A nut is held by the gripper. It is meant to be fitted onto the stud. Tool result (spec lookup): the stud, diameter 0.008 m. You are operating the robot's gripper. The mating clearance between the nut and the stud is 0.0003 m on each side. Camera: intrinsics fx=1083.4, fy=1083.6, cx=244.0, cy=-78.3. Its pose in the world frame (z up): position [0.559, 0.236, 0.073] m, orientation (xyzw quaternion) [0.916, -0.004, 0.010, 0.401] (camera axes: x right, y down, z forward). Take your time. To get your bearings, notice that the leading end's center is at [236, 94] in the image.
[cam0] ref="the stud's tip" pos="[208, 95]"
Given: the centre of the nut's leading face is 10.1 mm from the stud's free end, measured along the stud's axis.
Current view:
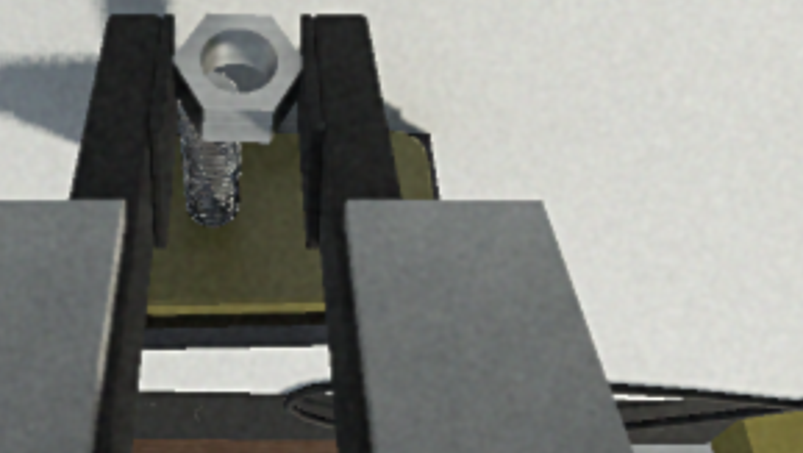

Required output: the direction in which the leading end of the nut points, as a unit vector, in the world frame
[-0.05, -1.00, -0.01]
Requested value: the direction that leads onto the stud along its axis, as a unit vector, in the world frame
[0.00, -1.00, 0.00]
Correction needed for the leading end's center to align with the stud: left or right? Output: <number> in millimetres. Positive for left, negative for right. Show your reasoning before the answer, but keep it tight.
Leading end at [236, 94], stud at [208, 95]
Gap along the axis ≈ 10.1 mm
Pushed straight on, it lands at [236, 140]
Its miss has a component of 27.3 px right
Scale that way ≈ 8.06 px/mm
Offset = 27.3 / 8.06 = 3.4 mm
So: 3.4
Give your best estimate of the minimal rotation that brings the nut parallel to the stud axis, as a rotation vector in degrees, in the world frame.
[0, 0, 3]
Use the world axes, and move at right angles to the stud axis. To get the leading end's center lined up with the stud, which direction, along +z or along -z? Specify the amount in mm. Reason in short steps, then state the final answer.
Move right ≈ -3.4 mm, along [1.00, 0.00, -0.02]
Move farther from the camera ≈ 6.7 mm, along [-0.02, 0.00, -1.00]
z: -3.4 × -0.02 + 6.7 × -1.0 = -6.6 mm
So: -z, 6.6 mm
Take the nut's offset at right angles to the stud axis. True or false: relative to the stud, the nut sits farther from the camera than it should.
False
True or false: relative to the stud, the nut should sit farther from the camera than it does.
True
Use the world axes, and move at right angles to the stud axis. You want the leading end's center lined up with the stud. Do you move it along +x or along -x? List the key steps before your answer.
Move right ≈ -3.4 mm, along [1.00, 0.00, -0.02]
Move farther from the camera ≈ 6.7 mm, along [-0.02, 0.00, -1.00]
x: -3.4 × 1.0 + 6.7 × -0.02 = -3.5 mm
So: -x
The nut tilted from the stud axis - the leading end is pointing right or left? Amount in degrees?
Left, 3 deg
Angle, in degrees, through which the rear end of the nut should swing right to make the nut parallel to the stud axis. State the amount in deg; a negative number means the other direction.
-3
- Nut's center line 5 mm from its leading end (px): [238, 69]
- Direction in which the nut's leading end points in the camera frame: [-0.05, 0.67, 0.74]
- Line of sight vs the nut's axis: 33 deg
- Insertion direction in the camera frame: [0.00, 0.68, 0.74]
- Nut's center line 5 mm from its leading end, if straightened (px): [236, 69]
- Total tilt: 3 deg
